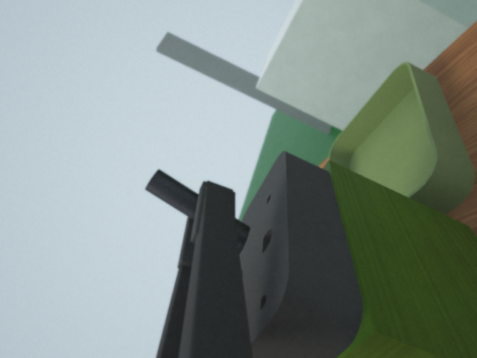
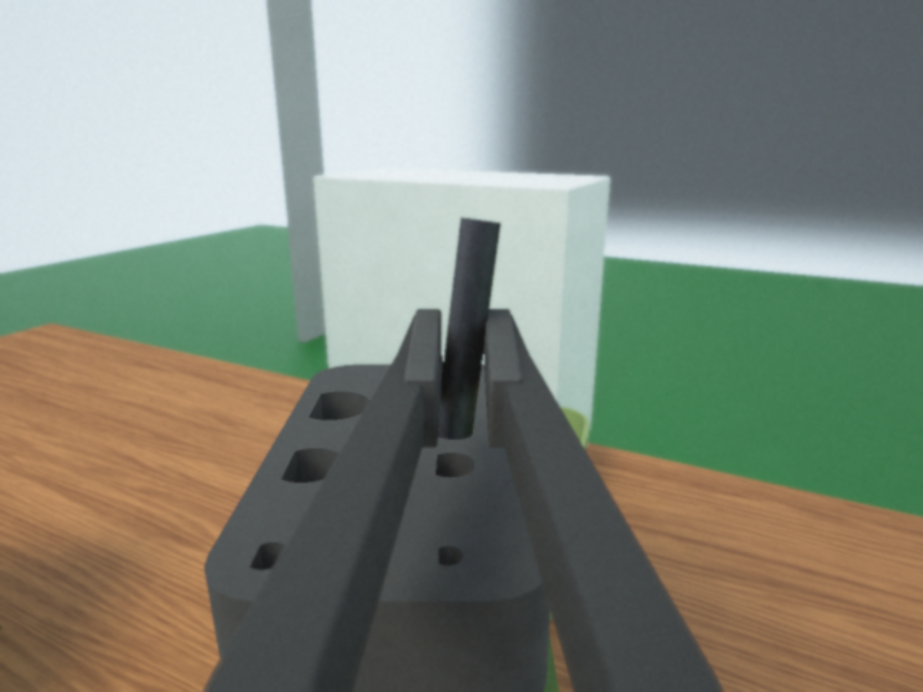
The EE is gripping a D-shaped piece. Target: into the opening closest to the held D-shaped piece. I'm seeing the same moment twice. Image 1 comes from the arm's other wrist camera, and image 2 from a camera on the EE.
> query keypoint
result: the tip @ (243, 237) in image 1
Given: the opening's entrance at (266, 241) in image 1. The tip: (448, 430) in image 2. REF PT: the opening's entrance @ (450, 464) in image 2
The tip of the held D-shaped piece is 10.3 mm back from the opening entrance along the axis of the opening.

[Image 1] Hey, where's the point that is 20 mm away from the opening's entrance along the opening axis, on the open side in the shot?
(224, 223)

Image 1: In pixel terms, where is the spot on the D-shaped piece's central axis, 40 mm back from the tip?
(162, 186)

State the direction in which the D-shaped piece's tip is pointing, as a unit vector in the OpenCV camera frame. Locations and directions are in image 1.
[0.83, 0.54, 0.11]

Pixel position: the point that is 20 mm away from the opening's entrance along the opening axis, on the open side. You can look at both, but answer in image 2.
(450, 383)

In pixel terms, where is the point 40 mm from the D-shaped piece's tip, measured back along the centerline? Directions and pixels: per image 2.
(472, 244)

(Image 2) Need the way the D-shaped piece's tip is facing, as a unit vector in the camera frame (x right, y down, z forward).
[-0.12, 0.96, 0.25]

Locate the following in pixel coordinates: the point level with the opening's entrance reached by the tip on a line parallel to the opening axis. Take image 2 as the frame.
(449, 472)

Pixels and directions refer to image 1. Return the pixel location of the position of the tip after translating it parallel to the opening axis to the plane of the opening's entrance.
(265, 246)

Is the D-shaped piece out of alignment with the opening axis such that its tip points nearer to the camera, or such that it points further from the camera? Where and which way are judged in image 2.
Nearer

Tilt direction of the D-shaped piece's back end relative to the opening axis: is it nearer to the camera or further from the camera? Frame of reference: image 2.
Further

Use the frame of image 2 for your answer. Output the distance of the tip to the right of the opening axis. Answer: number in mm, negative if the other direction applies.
-0.4

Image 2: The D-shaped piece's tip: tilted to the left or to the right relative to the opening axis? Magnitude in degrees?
Left, 7°

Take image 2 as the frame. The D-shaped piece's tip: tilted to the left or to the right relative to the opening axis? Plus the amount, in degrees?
Left, 7°

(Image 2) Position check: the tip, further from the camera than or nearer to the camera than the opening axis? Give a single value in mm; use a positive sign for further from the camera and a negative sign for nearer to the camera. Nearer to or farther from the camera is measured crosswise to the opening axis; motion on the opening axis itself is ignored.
-3.3

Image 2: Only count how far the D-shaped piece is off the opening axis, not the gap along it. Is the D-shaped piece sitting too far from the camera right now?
No
